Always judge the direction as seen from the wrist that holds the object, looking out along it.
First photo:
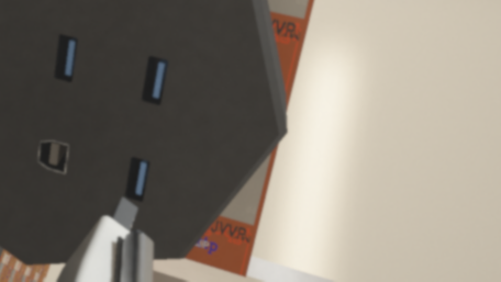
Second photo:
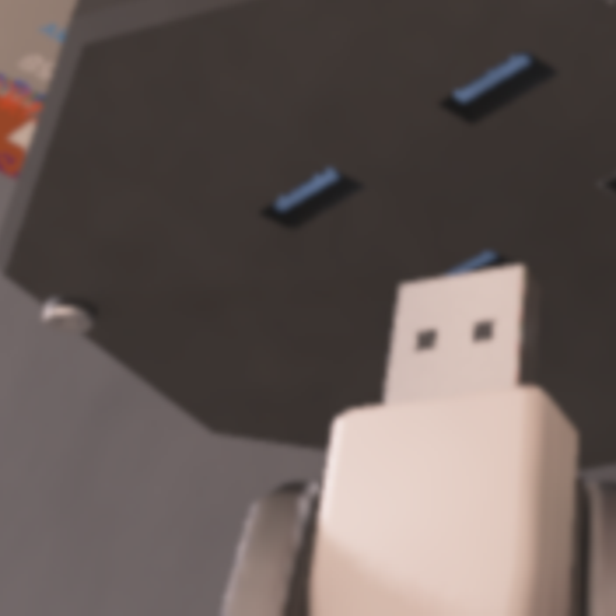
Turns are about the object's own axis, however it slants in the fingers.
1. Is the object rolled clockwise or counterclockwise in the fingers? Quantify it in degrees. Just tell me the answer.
Counterclockwise, 18 degrees

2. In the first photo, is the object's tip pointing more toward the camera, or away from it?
Away

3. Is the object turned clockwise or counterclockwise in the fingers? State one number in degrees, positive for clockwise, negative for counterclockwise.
-18
